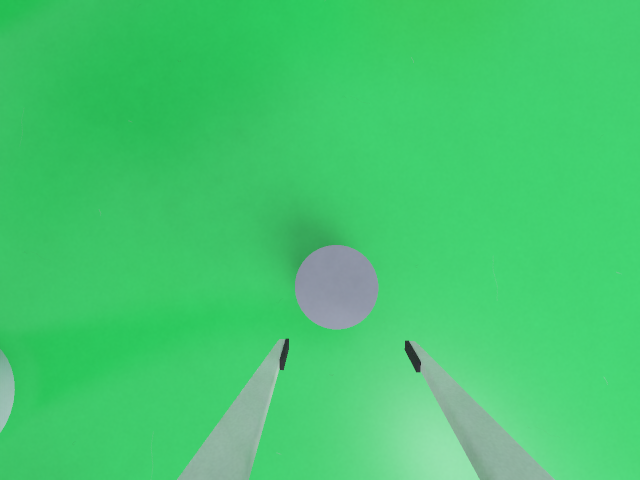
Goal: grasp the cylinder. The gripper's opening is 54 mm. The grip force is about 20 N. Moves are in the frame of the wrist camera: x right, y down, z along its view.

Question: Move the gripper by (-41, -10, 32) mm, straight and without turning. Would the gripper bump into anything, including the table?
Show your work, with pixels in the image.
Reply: Path of the gripper's tip: (346, 343) to (271, 306)
Height above the table: 71 mm to 42 mm
After 37 mm, a finger hits the cylinder at (339, 319).
Answer: Yes

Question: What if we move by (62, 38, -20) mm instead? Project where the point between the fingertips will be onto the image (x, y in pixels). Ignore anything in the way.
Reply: (507, 459)

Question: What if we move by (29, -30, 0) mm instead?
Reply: (408, 279)

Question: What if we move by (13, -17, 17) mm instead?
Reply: (367, 300)
